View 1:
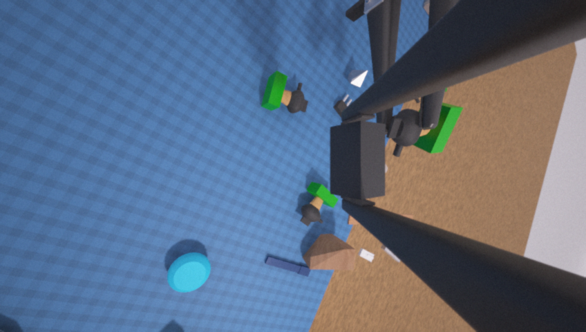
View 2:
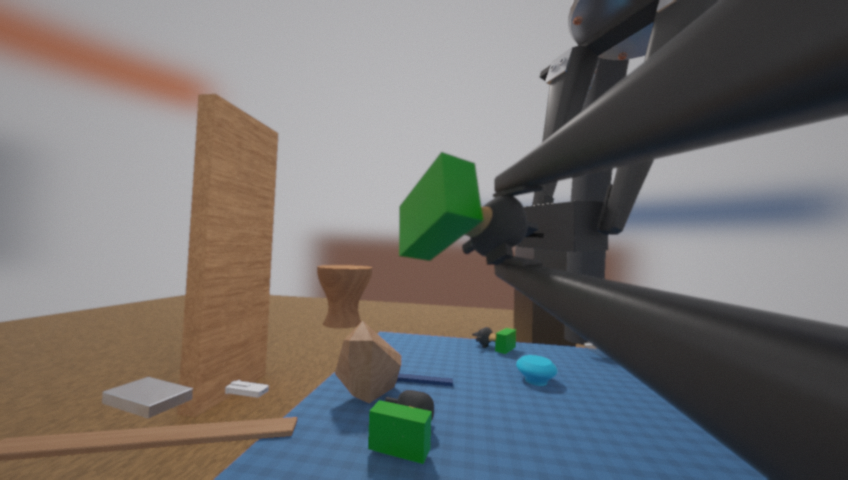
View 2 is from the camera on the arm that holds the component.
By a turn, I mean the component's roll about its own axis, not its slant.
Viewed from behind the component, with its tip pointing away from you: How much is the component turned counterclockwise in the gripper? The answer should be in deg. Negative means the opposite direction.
26
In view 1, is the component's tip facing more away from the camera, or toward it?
toward
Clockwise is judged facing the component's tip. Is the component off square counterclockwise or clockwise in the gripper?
clockwise
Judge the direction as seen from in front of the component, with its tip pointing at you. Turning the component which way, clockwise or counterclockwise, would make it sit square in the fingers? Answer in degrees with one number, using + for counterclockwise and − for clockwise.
26
